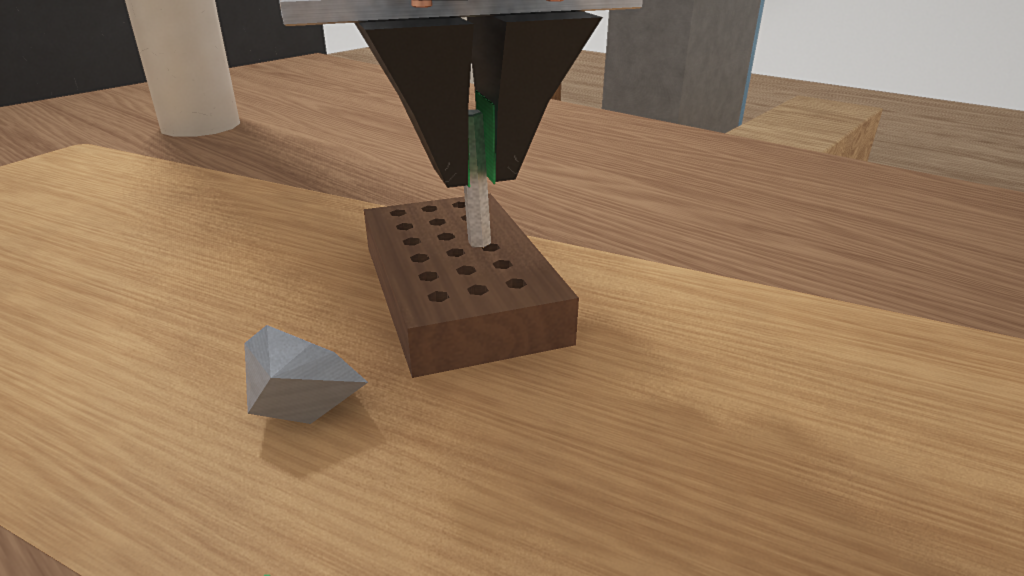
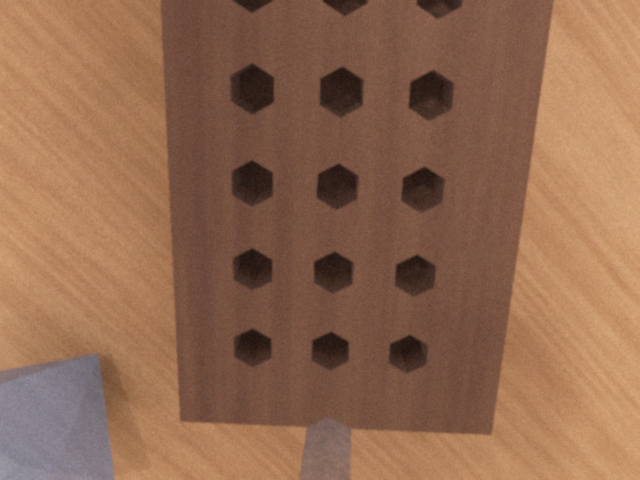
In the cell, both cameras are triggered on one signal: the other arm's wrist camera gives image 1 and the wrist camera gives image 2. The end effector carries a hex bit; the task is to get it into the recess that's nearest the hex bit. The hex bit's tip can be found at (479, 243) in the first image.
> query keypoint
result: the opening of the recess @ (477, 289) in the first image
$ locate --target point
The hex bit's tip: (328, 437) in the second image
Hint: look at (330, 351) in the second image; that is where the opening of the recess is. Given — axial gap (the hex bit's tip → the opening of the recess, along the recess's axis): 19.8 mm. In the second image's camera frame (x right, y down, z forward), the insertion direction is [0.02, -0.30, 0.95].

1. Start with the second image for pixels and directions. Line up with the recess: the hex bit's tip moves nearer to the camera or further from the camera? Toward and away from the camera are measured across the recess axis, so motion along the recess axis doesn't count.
nearer
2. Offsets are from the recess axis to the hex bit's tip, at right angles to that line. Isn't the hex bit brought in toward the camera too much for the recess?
No
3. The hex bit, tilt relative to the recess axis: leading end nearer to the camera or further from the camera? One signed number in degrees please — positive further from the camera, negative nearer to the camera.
1
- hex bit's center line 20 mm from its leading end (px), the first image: (475, 186)
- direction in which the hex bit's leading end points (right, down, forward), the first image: [0.05, 0.86, 0.50]
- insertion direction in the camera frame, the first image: [0.01, 0.86, 0.51]
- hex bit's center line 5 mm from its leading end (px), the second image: (326, 458)
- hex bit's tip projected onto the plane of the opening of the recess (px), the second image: (329, 370)
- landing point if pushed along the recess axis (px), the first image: (481, 295)
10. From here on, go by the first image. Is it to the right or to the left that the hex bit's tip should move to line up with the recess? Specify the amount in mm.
1 mm left
